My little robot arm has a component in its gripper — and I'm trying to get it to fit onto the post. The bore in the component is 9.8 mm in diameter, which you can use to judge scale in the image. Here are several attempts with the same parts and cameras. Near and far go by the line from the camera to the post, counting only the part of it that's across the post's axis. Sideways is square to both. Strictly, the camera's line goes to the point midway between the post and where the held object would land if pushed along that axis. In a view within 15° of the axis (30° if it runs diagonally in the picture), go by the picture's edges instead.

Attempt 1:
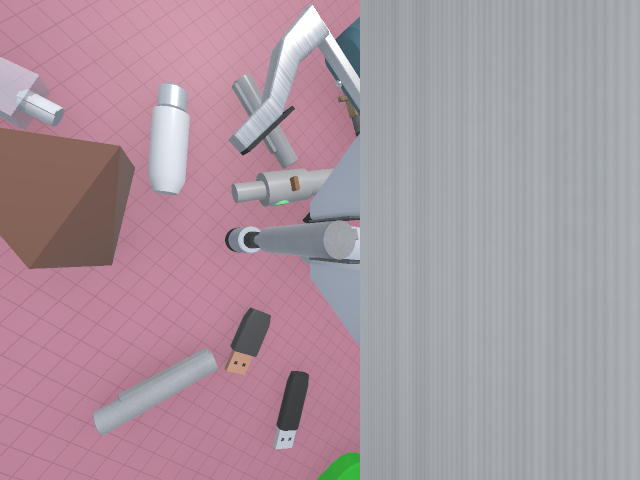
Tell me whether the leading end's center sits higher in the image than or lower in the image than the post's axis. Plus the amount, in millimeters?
0.0 mm
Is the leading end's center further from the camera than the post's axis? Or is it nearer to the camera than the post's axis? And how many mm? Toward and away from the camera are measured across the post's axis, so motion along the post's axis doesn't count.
0.0 mm
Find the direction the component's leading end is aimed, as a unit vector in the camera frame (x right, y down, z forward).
[-0.53, 0.00, 0.85]
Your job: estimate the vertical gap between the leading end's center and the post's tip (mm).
8.4

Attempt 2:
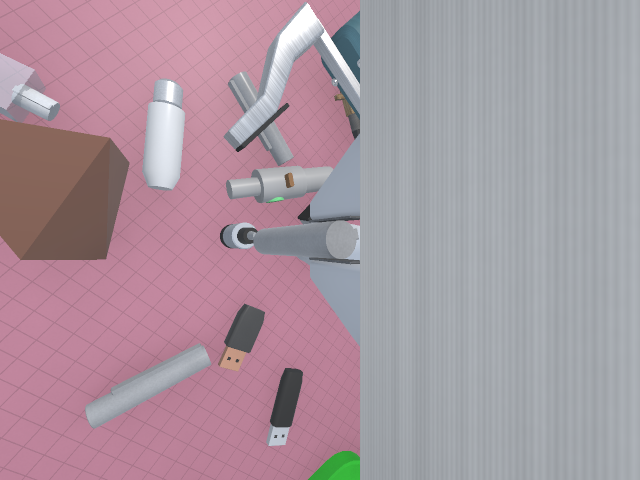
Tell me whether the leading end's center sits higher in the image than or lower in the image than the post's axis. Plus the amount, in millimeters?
2.9 mm lower
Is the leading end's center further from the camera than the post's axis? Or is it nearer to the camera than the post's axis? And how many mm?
0.8 mm further
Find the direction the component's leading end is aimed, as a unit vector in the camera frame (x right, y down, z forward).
[-0.56, 0.01, 0.83]
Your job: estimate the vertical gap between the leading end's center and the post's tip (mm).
10.9

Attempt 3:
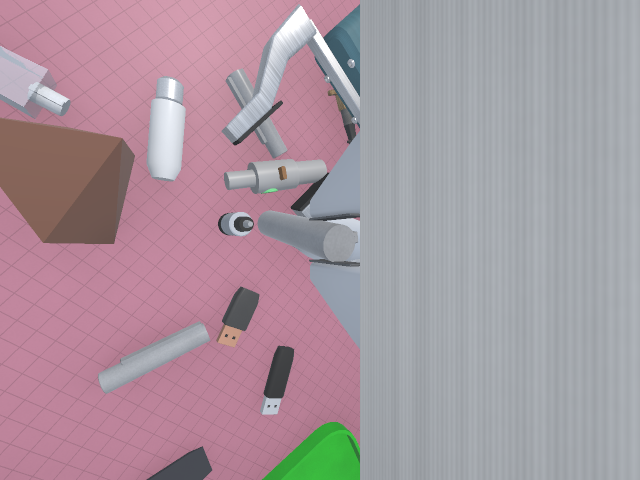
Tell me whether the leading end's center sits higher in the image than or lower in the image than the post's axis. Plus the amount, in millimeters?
0.2 mm higher
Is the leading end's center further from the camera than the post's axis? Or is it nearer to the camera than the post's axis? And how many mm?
0.1 mm nearer
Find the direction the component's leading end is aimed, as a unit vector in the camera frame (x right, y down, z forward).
[-0.52, -0.16, 0.84]
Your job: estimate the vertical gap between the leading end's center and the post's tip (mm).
26.7

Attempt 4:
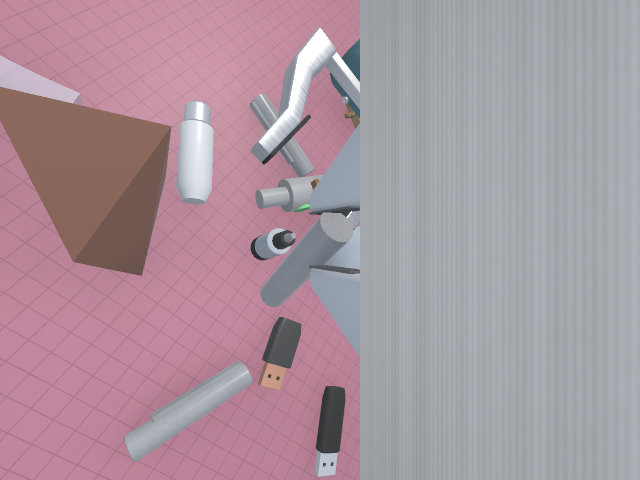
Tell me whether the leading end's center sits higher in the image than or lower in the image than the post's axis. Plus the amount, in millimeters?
23.9 mm lower
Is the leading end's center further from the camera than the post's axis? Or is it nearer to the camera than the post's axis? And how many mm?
17.9 mm nearer
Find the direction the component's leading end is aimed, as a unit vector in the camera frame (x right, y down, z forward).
[-0.47, 0.51, 0.72]
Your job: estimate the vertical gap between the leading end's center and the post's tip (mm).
2.1

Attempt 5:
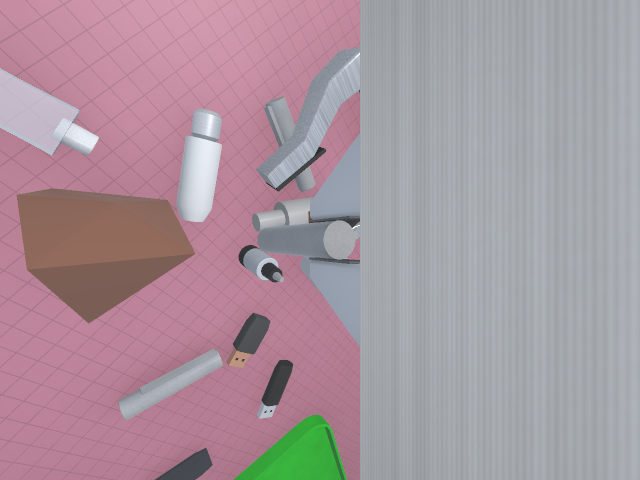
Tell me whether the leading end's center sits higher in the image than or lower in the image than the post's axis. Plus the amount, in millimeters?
12.8 mm higher
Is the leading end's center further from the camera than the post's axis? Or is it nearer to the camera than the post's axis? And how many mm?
27.9 mm nearer
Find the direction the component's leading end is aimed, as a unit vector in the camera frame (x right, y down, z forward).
[-0.53, 0.00, 0.85]
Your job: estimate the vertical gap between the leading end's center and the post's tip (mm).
11.0

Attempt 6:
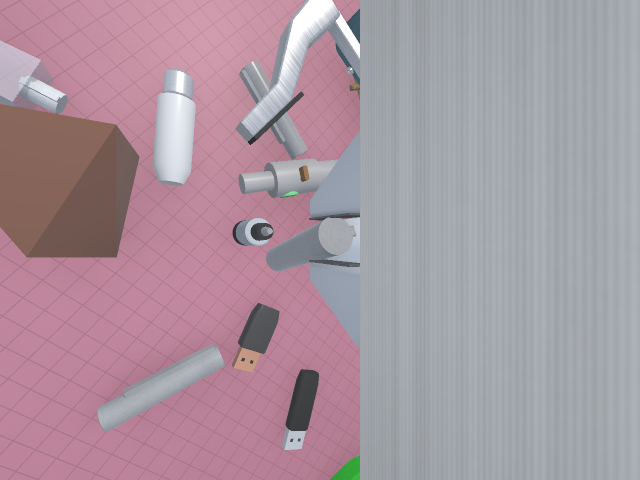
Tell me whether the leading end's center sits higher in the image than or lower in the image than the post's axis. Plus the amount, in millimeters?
12.6 mm lower
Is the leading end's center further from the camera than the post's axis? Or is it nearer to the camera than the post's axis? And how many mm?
4.1 mm further
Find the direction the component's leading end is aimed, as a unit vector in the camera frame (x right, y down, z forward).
[-0.43, 0.18, 0.88]
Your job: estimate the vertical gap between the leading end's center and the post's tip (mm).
1.2

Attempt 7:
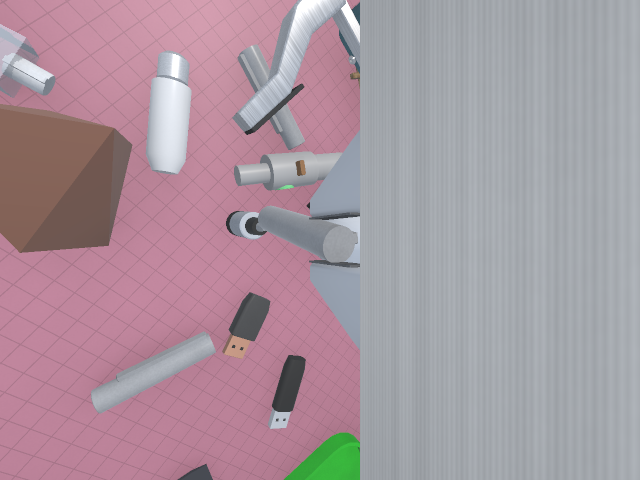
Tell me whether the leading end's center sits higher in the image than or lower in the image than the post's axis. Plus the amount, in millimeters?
4.5 mm higher
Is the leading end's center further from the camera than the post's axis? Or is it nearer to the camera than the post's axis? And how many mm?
0.6 mm further
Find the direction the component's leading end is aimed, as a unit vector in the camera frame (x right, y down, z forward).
[-0.51, -0.20, 0.83]
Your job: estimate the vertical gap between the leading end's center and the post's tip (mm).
3.1

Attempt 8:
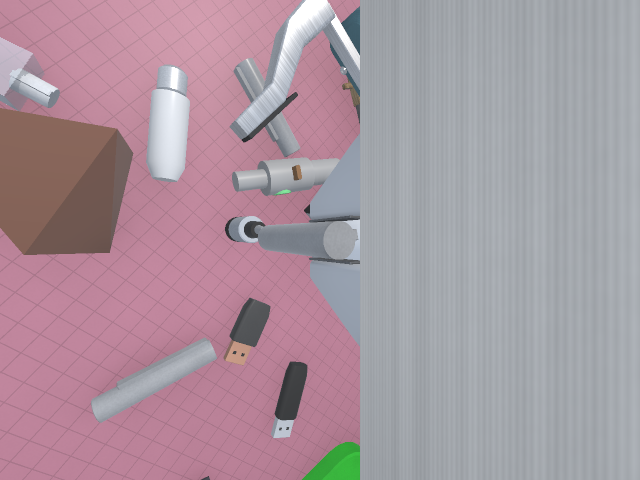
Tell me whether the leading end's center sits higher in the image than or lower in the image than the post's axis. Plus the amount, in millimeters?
3.6 mm lower
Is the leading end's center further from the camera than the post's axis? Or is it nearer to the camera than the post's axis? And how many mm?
0.9 mm further
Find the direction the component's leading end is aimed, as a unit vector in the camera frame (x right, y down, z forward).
[-0.52, -0.02, 0.85]
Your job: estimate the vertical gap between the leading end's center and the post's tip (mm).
5.7
